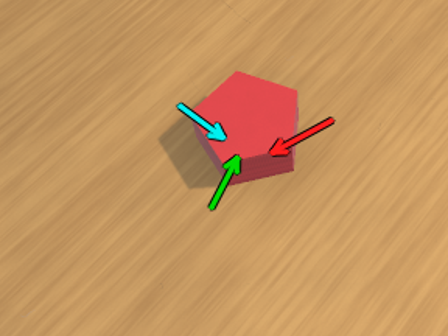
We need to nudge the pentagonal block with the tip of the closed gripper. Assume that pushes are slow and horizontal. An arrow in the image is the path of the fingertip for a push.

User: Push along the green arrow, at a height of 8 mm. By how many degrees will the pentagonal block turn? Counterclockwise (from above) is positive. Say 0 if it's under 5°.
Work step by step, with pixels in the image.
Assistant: The push goes from (211, 207) to (237, 158).
In the image, it goes mostly up.
The center of mass is at (249, 128). Projected to the push's height, it's at (250, 132).
The push's line passes through the center of mass.
Pushing up, through the center of mass, slides it with almost no turn.
Answer: 0
